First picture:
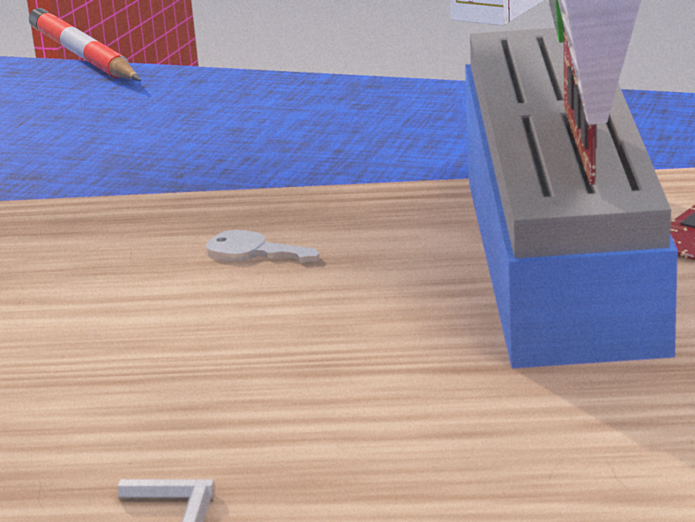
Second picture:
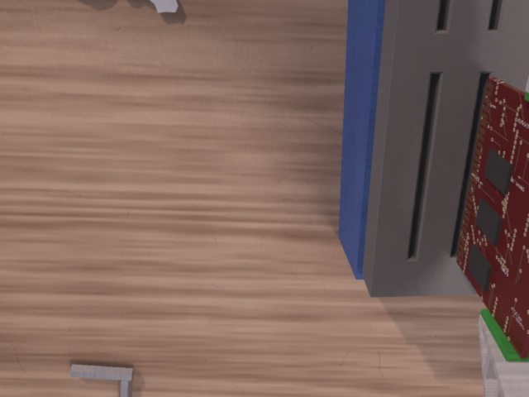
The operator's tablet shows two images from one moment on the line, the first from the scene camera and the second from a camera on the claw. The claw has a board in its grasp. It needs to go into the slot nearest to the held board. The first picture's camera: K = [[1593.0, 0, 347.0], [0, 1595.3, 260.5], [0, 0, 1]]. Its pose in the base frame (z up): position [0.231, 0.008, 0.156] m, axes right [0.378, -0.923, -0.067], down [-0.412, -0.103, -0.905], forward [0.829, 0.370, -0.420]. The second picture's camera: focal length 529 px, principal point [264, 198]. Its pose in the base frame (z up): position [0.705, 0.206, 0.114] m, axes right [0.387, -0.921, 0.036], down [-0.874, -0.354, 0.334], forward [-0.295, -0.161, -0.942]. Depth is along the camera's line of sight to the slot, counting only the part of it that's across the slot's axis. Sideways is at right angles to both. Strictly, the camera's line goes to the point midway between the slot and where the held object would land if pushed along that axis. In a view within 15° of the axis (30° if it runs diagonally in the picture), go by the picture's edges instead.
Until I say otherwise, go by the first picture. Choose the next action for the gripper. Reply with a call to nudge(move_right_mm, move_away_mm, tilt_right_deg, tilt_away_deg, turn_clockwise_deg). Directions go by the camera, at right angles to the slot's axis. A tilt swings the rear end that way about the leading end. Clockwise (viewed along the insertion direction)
nudge(-0.2, 0.0, 1, 0, 0)
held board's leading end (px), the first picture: [579, 144]
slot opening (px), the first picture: [578, 151]
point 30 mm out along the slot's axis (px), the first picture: [579, 63]
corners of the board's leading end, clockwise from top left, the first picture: [564, 108], [569, 107], [595, 183], [589, 184]
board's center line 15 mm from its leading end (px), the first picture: [578, 100]
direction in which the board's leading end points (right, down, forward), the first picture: [0.08, 0.86, 0.50]
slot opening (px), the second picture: [469, 173]
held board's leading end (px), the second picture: [473, 176]
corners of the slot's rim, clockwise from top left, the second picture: [481, 73], [490, 73], [458, 258], [451, 258]
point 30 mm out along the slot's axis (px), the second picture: [519, 221]
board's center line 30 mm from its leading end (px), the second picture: [523, 226]
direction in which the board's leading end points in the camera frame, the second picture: [-0.03, -0.42, 0.91]
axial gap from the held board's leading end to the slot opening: 2.4 mm
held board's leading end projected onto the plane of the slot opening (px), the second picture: [470, 173]
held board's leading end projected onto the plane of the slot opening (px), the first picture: [578, 151]
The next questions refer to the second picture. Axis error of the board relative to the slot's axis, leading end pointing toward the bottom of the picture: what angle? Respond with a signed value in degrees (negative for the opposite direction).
-1
